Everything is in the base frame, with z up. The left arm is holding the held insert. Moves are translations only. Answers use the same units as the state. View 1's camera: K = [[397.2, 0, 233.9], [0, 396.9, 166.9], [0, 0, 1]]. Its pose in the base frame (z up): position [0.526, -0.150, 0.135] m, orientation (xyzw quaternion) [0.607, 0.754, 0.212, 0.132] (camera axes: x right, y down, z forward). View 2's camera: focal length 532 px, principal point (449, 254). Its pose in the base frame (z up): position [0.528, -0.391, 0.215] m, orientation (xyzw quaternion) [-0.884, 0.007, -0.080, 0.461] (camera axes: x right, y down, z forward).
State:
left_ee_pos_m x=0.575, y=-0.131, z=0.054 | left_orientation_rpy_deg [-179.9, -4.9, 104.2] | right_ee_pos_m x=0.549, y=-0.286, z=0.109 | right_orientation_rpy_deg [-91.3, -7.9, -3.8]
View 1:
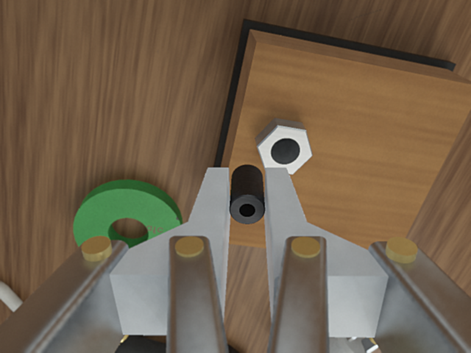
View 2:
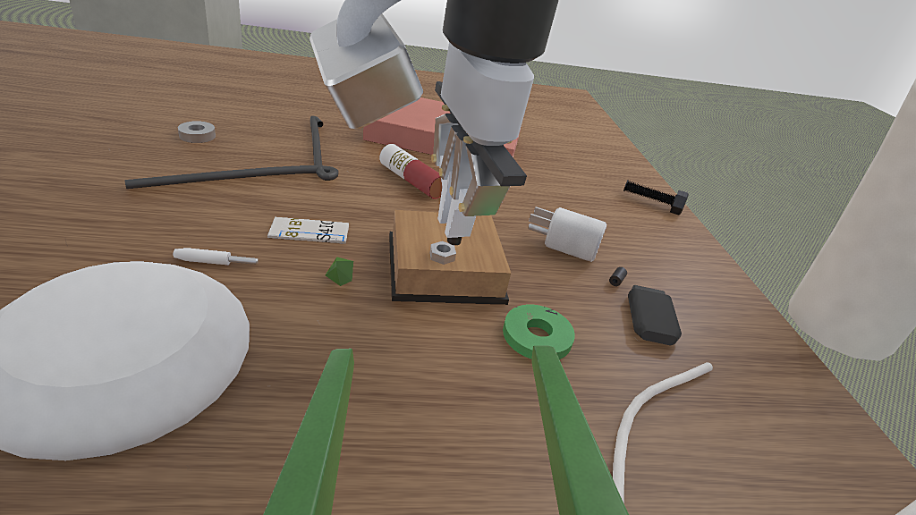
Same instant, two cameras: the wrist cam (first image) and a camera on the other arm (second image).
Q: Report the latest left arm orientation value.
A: [-179.9, -4.9, 104.2]
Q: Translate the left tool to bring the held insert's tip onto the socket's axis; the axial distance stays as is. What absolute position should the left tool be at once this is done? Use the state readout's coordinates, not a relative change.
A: x=0.571, y=-0.119, z=0.054
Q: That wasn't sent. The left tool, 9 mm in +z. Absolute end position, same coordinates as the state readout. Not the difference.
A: x=0.575, y=-0.131, z=0.063
